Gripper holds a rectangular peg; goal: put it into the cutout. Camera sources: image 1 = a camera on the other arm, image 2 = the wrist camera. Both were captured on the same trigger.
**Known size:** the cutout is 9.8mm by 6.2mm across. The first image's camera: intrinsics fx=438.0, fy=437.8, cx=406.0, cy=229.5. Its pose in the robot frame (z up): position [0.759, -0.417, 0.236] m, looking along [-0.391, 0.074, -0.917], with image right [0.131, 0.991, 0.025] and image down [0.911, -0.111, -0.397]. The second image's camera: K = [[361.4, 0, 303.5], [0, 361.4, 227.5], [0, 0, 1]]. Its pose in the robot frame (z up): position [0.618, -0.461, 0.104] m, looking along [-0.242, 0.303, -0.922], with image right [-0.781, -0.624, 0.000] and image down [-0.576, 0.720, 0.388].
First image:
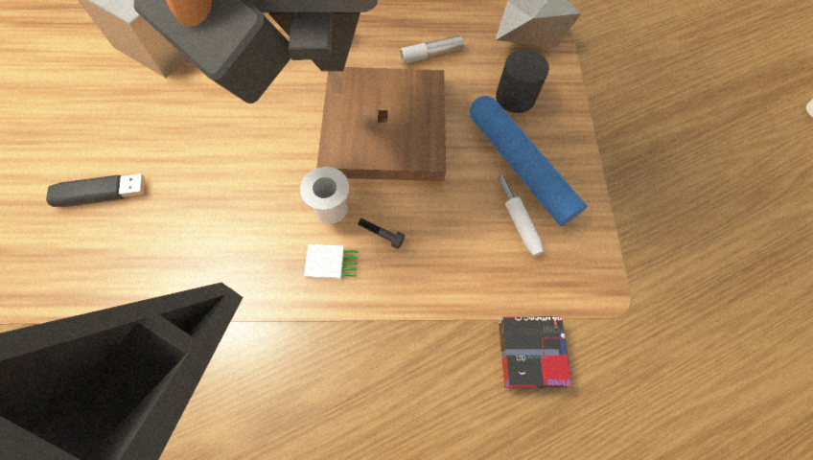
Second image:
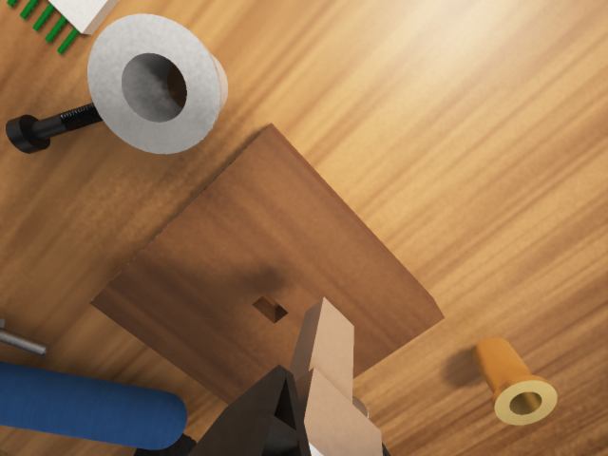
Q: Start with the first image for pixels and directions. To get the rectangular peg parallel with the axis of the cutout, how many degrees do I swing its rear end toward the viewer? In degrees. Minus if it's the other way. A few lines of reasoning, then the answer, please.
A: If it were straight, the rectangular peg would be seen about 42° from end-on
It's seen about 31° from end-on
Its rear end leans 42 - 31 = 11° toward the viewer, so its tip points away from the viewer
So: -11

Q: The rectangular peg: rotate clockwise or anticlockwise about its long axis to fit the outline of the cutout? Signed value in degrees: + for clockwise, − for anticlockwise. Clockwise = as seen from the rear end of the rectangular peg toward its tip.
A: 3

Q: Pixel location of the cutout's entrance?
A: (382, 116)

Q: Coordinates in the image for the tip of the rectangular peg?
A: (337, 85)

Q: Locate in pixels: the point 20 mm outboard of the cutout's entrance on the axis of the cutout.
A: (381, 94)

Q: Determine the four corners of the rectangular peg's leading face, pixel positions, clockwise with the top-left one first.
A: (333, 79), (341, 79), (341, 92), (333, 92)

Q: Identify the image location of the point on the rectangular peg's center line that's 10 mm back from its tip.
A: (335, 75)

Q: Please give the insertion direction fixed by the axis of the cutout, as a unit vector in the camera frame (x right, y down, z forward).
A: [-0.02, 0.40, 0.92]

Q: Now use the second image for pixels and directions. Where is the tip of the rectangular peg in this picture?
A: (329, 317)

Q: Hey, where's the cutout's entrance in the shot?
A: (270, 308)

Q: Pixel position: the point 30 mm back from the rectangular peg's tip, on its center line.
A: (312, 432)

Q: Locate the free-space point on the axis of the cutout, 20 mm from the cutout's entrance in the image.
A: (263, 355)

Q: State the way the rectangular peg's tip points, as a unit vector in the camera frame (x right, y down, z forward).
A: [0.14, -0.27, 0.95]

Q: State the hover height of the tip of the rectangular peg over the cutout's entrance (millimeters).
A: 30.0 mm

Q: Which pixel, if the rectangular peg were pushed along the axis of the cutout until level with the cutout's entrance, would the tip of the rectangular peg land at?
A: (323, 253)

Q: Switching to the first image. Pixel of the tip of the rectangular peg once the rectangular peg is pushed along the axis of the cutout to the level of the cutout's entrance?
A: (343, 119)
